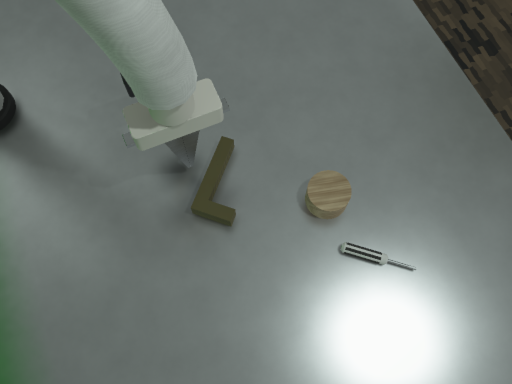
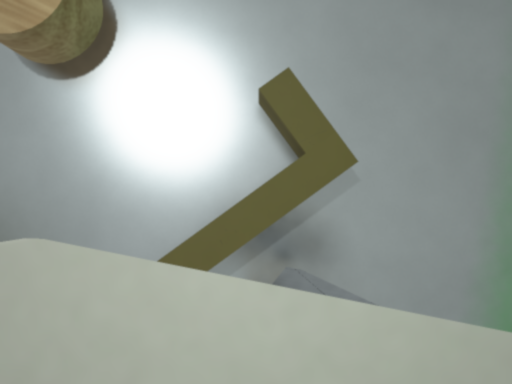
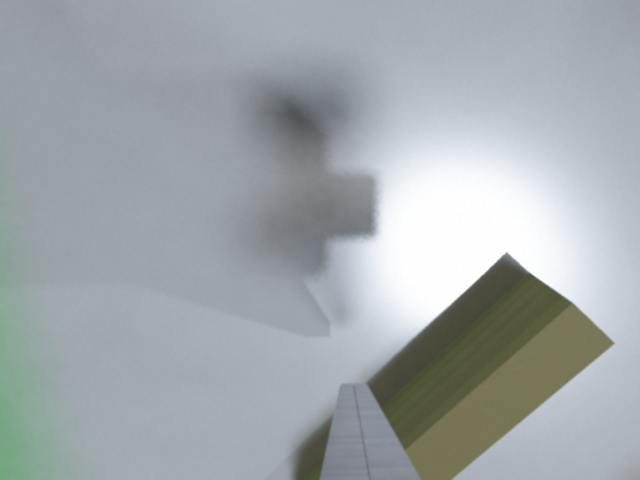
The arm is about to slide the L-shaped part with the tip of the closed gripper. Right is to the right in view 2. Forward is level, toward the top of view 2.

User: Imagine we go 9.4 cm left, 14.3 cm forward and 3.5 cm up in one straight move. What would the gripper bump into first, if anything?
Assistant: Nothing
